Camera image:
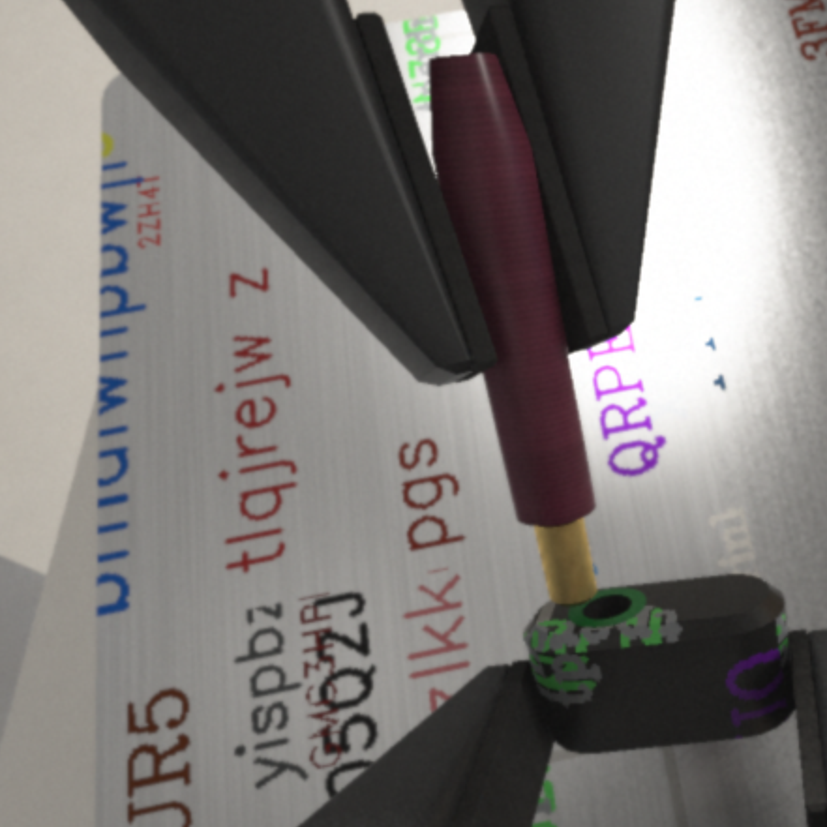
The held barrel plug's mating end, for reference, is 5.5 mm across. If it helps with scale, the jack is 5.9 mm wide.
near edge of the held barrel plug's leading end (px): (576, 606)
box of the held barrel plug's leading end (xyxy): [558, 591, 591, 606]
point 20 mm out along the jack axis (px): (568, 442)
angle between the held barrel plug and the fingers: 16°
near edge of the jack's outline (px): (610, 618)
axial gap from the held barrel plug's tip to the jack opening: 1.5 mm

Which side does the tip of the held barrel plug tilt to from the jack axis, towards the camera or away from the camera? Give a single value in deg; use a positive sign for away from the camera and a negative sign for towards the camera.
-1
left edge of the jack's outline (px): (582, 613)
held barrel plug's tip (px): (574, 598)
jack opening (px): (607, 607)
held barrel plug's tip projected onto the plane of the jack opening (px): (577, 610)

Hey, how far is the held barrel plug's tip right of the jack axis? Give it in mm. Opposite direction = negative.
-3.4
